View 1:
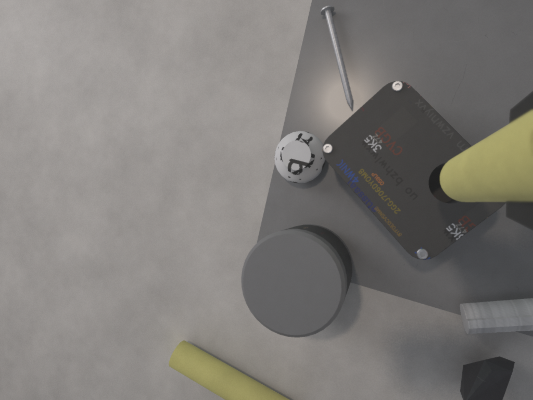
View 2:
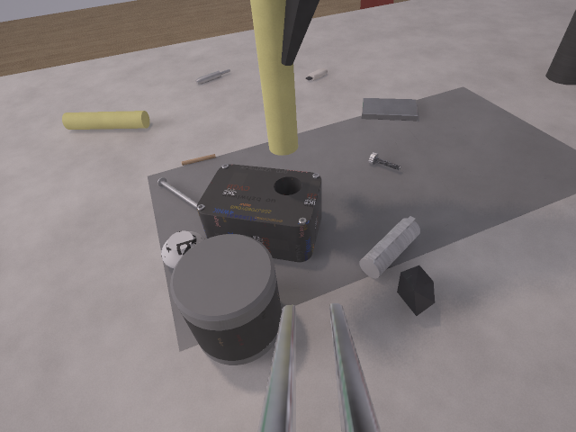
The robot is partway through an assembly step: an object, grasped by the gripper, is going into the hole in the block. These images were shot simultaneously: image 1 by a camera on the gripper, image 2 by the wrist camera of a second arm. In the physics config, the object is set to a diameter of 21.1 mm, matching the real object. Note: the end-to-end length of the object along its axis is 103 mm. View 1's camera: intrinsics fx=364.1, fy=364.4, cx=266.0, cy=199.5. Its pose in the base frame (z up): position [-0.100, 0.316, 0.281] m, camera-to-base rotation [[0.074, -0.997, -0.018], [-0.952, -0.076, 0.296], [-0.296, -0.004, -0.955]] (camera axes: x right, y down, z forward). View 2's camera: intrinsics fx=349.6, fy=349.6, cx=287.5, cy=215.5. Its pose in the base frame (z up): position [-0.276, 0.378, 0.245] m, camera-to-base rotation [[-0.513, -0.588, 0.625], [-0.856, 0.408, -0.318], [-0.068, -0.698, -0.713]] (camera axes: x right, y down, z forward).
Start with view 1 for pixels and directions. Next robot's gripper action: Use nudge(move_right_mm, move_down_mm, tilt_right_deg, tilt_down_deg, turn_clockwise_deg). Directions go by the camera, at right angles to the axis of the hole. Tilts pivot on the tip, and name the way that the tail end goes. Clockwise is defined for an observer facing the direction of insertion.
nudge(0.5, 0.1, 0, 0, 0)
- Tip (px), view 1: [465, 178]
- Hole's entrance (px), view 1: [451, 182]
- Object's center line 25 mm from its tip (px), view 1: [480, 174]
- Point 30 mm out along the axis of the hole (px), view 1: [463, 179]
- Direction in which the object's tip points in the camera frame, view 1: [0.30, 0.01, 0.96]
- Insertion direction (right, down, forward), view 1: [0.30, 0.00, 0.96]
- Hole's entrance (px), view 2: [287, 185]
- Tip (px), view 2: [283, 146]
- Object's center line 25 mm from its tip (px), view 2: [280, 115]
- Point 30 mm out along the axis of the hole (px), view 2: [285, 154]
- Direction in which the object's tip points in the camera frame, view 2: [0.07, 0.70, 0.71]
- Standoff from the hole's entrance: 37.2 mm
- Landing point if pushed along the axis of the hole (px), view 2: [287, 185]
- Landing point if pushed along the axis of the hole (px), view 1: [450, 182]
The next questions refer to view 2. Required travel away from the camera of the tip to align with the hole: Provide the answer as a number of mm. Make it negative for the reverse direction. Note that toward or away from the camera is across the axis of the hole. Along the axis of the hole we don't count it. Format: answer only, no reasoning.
0.2
